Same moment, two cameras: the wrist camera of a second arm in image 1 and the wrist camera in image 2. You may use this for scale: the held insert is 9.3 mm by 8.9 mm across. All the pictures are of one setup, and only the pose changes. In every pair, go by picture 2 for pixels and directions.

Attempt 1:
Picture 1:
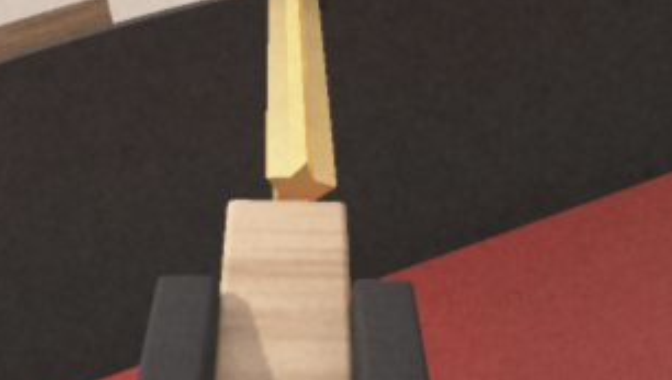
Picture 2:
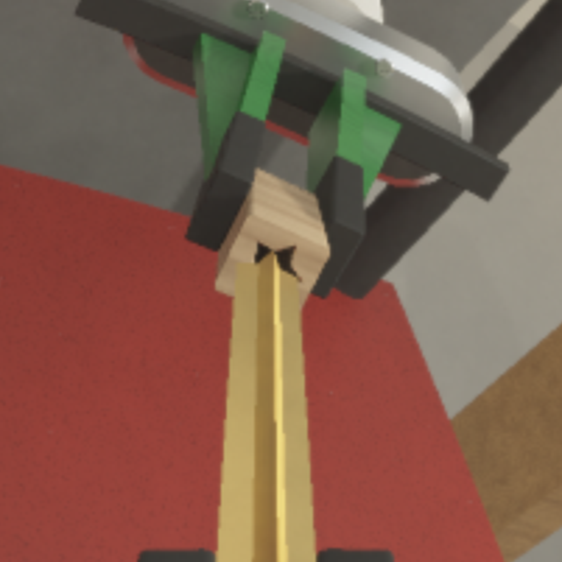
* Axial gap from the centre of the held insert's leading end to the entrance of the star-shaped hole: 9 mm

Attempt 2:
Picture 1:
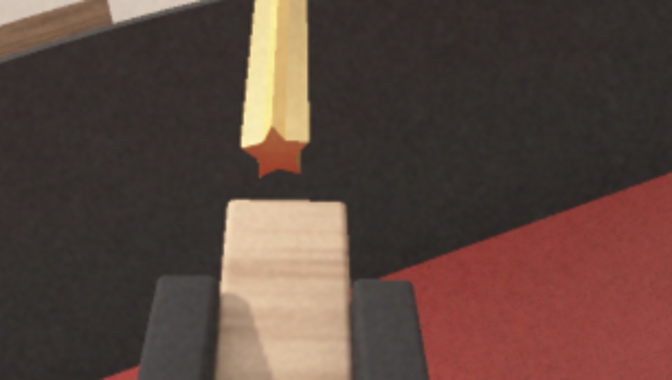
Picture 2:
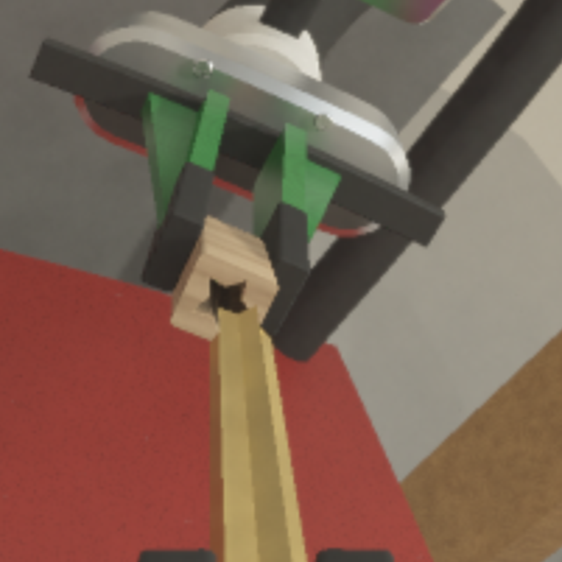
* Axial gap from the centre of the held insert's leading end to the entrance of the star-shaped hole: 16 mm
